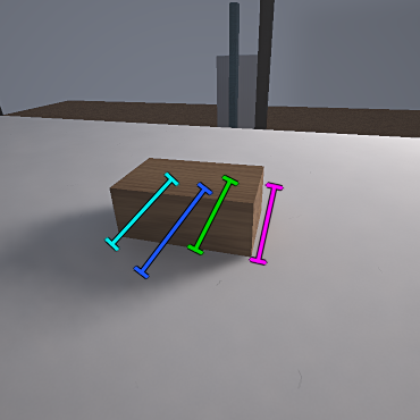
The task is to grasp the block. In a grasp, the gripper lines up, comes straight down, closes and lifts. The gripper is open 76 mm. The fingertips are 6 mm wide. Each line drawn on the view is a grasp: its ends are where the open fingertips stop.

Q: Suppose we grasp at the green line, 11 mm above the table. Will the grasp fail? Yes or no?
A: No
